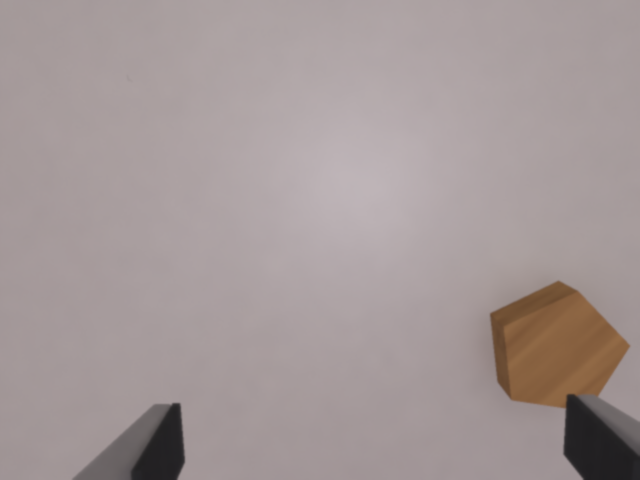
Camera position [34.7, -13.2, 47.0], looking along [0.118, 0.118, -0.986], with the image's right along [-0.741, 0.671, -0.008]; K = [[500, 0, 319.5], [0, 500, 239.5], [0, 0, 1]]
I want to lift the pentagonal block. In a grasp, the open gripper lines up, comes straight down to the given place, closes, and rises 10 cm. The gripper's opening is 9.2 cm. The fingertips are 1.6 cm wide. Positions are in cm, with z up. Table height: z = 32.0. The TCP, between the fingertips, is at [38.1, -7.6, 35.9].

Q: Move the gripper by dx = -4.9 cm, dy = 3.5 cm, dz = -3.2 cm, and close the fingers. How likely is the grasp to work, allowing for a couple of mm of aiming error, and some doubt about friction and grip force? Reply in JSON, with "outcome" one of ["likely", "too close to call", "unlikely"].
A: {"outcome": "likely"}
